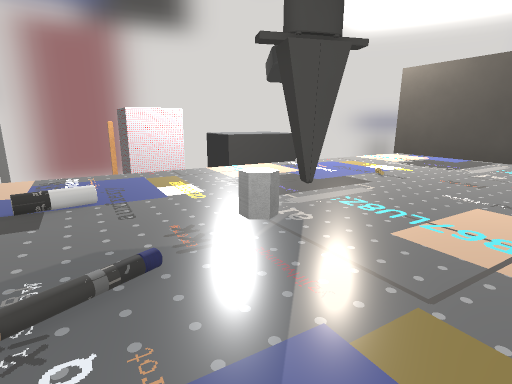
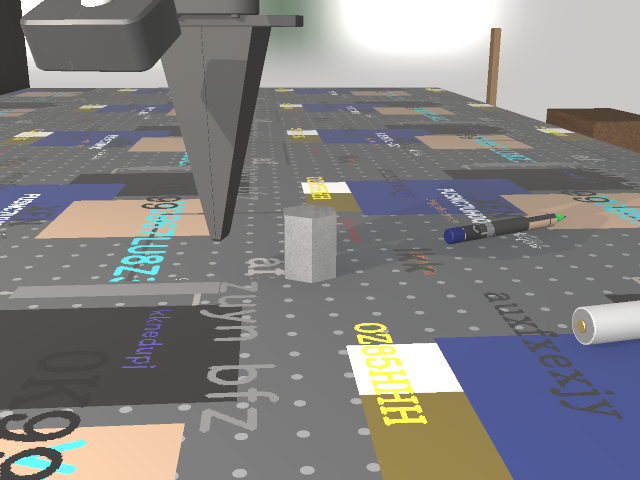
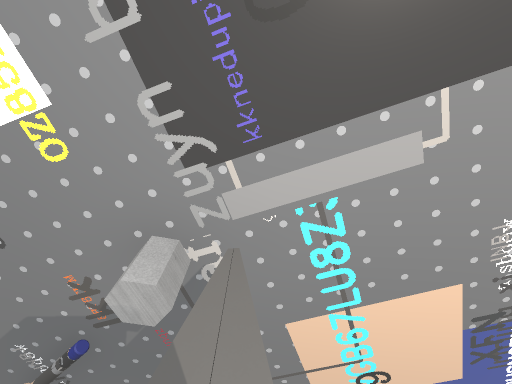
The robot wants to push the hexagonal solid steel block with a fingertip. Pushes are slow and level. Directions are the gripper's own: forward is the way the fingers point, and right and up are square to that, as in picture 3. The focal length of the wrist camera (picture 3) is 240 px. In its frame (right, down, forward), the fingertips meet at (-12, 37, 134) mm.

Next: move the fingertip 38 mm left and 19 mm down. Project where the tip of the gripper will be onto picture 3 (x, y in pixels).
(172, 285)

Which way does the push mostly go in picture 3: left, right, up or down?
left

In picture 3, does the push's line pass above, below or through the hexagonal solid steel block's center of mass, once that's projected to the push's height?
Below it

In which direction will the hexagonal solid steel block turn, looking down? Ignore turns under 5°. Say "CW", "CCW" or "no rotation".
CW

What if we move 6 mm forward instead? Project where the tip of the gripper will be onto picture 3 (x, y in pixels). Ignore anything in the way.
(235, 251)
